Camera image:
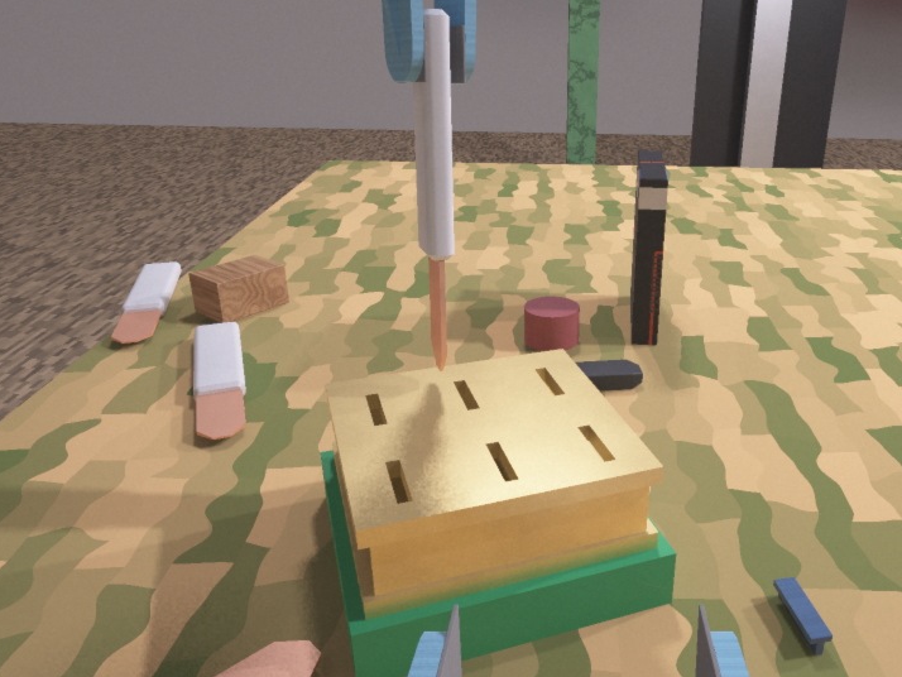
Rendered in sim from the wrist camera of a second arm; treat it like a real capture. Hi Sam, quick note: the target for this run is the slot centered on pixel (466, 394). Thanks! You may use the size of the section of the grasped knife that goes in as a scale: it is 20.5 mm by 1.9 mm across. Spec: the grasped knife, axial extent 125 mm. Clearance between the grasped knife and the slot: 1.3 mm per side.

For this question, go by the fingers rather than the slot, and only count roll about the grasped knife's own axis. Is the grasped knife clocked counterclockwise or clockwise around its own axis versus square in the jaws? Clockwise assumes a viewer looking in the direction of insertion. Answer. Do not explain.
Clockwise

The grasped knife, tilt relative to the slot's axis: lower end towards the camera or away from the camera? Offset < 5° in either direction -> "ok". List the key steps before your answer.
If it were straight, the grasped knife would be seen about 63° from end-on
It's seen about 71° from end-on
Its upper end leans 71 - 63 = 8° away from the camera, so its lower end points towards the camera
Answer: Towards

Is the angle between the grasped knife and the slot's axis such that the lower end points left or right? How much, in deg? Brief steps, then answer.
Lower end at (439, 368)
50 mm back along its center line: (435, 236)
If it were straight, that would be at (432, 240)
The difference has a component of 2.9 px right
At about 2.87 px/mm, that's 2.9 / 2.87 = 1.0 mm
Its upper end leans asin(1.0 / 50) = 1° that way, so its lower end points left
Answer: 1° left

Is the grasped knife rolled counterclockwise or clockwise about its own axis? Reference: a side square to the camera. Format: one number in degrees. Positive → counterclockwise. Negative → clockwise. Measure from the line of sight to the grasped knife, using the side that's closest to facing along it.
11

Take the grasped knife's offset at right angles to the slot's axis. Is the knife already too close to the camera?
No

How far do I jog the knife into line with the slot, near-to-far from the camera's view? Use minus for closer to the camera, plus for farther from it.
-9.4 mm

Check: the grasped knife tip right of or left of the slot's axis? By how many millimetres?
9.3 mm left

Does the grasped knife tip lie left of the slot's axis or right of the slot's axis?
Left
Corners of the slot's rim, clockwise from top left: (452, 381), (464, 380), (480, 408), (467, 410)
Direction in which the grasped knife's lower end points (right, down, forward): [-0.02, 0.96, 0.27]
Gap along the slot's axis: 6.8 mm
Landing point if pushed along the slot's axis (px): (440, 384)
